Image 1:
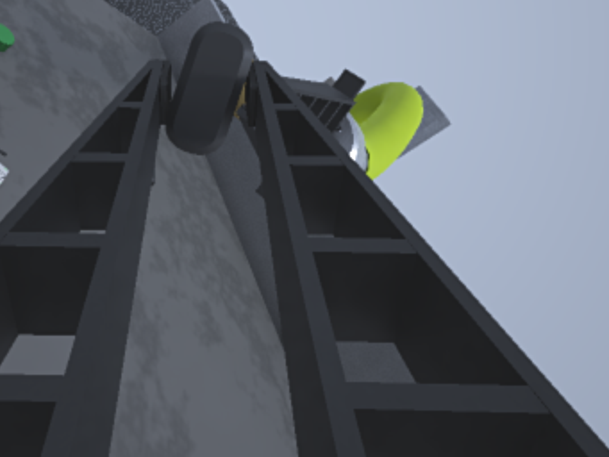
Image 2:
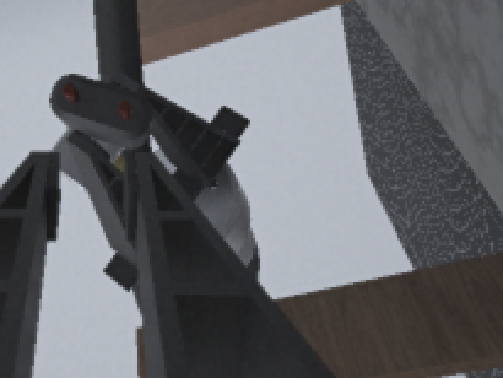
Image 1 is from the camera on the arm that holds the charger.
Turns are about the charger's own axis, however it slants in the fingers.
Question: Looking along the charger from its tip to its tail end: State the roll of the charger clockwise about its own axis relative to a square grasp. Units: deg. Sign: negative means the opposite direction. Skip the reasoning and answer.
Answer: -18
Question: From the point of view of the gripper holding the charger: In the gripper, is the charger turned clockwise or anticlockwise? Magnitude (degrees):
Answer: Clockwise, 18°
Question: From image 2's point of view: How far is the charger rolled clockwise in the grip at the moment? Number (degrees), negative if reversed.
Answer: -18
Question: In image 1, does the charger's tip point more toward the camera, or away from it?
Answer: Away
